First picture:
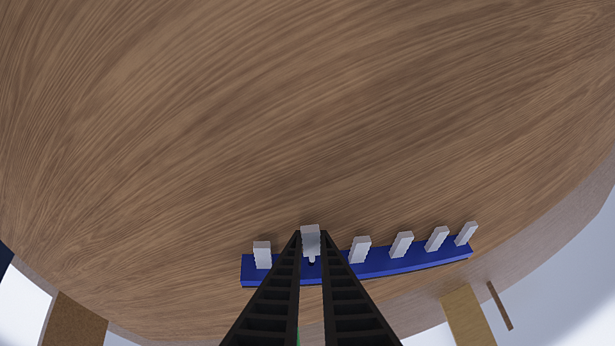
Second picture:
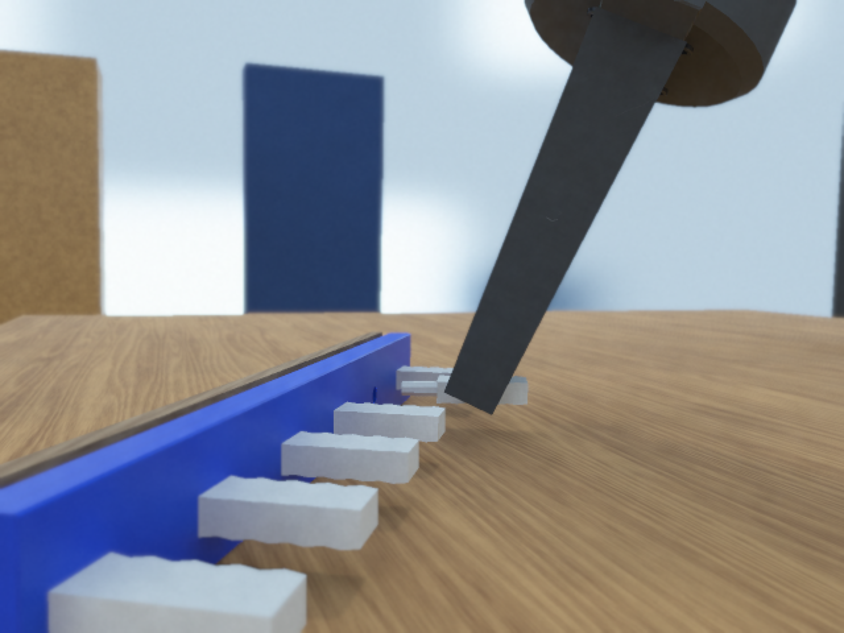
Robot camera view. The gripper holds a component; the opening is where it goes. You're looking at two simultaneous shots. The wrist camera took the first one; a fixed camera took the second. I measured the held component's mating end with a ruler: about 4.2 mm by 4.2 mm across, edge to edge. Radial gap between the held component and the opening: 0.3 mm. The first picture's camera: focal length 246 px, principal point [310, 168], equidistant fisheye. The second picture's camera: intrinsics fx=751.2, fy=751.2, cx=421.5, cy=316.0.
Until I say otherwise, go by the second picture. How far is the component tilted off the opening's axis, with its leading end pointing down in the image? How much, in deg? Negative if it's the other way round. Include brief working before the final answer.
Leading end at [402, 388]
30 mm back along its center line: [501, 389]
If it were straight, that would be at [500, 393]
The difference has a component of 3.3 px up in the image
At about 3.35 px/mm, that's 3.3 / 3.35 = 1.0 mm
Its tail end leans asin(1.0 / 30) = 2° that way, so its leading end points down in the image
=> 2
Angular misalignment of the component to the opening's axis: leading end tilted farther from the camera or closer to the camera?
Closer
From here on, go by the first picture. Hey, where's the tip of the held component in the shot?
[312, 260]
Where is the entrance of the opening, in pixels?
[311, 263]
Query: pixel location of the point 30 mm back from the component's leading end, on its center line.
[310, 236]
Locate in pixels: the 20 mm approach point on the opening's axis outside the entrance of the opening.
[313, 248]
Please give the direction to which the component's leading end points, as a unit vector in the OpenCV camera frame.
[0.04, 0.79, 0.61]
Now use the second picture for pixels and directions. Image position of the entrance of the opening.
[374, 394]
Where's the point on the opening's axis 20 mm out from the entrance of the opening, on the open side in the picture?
[438, 398]
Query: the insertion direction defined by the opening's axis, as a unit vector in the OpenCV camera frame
[-0.98, -0.03, 0.19]
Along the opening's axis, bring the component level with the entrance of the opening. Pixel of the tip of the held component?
[374, 386]
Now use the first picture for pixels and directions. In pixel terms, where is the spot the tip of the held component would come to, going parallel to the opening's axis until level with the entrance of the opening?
[311, 266]
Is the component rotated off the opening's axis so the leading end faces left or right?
Right
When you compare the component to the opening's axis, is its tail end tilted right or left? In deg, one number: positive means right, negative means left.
-6
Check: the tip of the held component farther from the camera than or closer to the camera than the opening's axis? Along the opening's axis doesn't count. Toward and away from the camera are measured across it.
Closer
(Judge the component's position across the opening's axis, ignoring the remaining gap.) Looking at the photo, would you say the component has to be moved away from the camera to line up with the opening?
Yes
